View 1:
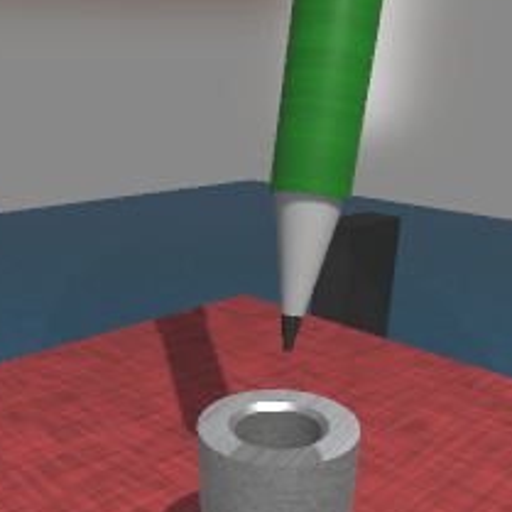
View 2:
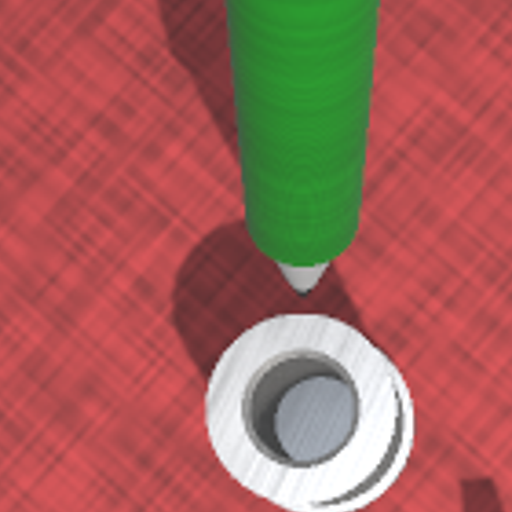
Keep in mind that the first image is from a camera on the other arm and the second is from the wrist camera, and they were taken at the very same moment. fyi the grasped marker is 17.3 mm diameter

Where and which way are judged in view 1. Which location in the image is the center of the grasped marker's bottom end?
[287, 351]
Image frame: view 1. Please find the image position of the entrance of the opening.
[278, 423]
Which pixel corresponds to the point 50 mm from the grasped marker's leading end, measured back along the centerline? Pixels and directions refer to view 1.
[322, 106]
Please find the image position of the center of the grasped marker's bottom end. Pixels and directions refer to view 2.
[302, 293]
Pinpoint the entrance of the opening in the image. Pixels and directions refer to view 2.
[300, 408]
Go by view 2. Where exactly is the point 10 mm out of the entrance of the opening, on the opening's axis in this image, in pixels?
[294, 403]
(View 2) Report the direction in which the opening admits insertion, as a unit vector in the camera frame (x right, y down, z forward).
[0.06, 0.10, 0.99]
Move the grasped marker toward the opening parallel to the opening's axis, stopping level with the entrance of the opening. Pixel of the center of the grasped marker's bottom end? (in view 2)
[307, 301]
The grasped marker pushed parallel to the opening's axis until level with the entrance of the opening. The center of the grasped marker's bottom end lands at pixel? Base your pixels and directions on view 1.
[285, 385]
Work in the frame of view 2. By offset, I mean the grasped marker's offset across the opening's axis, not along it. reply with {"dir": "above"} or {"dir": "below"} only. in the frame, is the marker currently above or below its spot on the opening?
{"dir": "above"}
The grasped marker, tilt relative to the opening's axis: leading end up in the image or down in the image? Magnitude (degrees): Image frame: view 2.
Down, 12.4 degrees
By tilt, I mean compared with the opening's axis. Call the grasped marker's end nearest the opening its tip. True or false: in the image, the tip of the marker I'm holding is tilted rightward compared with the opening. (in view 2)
False
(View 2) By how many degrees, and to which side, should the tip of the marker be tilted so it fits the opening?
5.9° to the right
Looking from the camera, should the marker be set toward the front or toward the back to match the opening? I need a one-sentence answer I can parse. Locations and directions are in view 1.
It should be set toward the front.
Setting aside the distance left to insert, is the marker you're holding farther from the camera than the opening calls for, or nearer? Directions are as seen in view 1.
Farther
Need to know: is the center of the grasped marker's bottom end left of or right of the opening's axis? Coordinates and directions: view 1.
Right
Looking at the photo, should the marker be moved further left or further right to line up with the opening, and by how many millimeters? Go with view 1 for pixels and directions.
Further left, 1.2 mm
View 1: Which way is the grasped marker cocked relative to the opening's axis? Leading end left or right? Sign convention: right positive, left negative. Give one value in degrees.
-5.9
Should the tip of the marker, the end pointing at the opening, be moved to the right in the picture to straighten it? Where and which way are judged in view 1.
Yes
